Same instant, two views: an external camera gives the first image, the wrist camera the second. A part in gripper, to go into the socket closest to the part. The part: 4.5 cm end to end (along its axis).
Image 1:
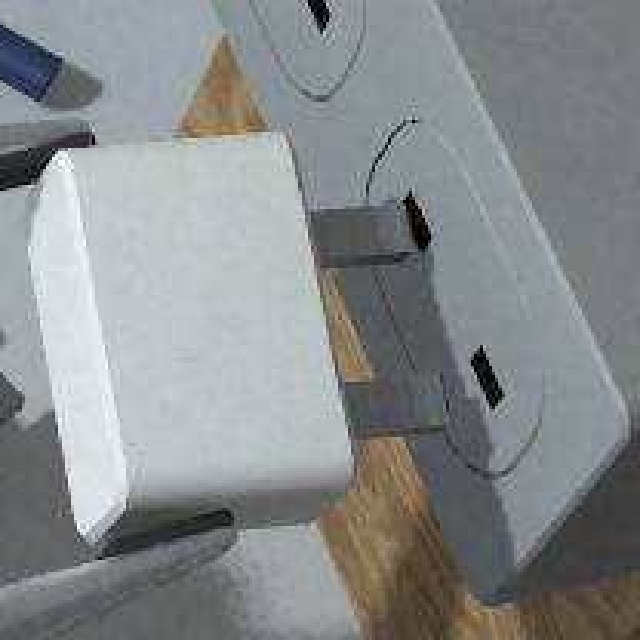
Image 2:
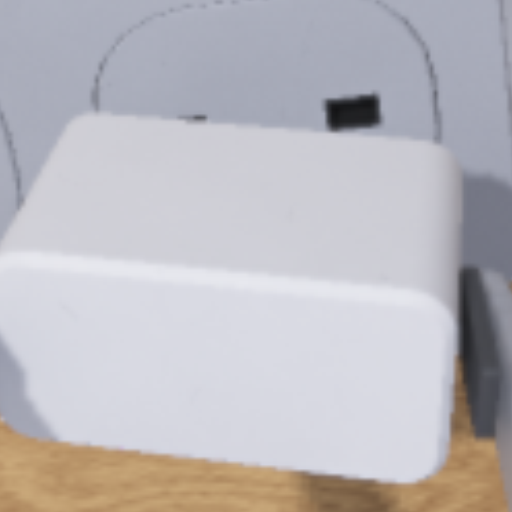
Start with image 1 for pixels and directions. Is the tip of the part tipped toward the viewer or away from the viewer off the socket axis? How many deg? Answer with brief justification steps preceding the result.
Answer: If it were straight, the part would be seen about 66° from end-on
It's seen about 69° from end-on
Its tail end leans 69 - 66 = 3° away from the viewer, so its tip points toward the viewer
So: Toward, 3 degrees
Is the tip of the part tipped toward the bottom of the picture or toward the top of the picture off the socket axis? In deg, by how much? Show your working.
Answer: Tip at (425, 317)
30 mm back along its center line: (186, 337)
If it were straight, that would be at (197, 370)
The difference has a component of 35.0 px toward the top of the picture
At about 8.27 px/mm, that's 35.0 / 8.27 = 4.2 mm
Its tail end leans asin(4.2 / 30) = 8° that way, so its tip points toward the bottom of the picture
So: Down, 8 degrees
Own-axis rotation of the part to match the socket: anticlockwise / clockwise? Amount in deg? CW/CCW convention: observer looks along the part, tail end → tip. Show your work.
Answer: Across its tip, its midline runs from (402, 208) to (448, 428)
Matched to the socket, that would run from (397, 215) to (454, 422)
So it's rolled about 9° clockwise
So: Anticlockwise, 9 degrees
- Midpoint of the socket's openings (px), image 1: (451, 299)
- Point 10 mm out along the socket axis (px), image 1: (375, 316)
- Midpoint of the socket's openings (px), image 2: (267, 123)
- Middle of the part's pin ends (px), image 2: (278, 140)
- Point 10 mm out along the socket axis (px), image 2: (267, 162)
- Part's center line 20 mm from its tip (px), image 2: (252, 230)
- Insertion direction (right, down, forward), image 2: [0.02, -0.36, 0.93]
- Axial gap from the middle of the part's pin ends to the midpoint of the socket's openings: 3.8 mm
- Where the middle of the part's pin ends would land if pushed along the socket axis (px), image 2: (278, 126)
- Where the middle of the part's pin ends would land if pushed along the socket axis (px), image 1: (454, 310)
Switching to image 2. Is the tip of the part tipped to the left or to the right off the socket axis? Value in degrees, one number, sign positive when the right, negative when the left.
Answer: 9
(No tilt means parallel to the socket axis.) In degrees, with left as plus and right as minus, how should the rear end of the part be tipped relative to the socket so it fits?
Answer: -9°
